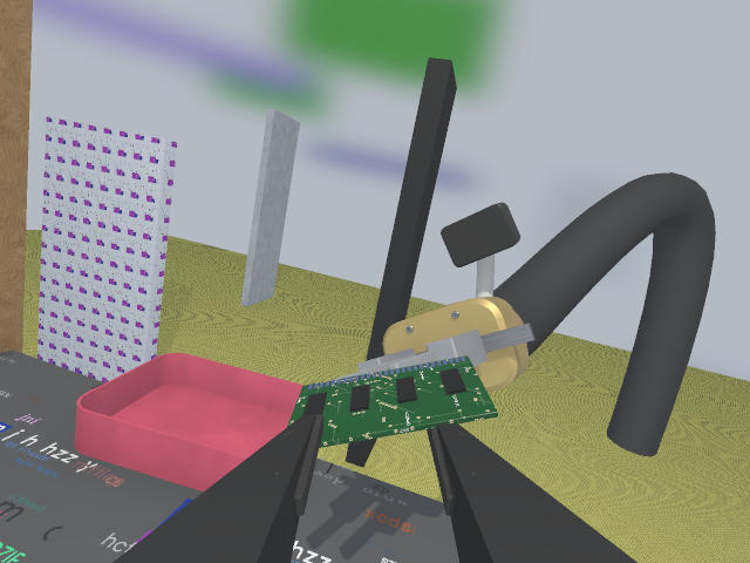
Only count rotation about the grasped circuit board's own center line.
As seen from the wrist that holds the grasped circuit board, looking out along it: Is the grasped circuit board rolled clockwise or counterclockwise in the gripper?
counterclockwise
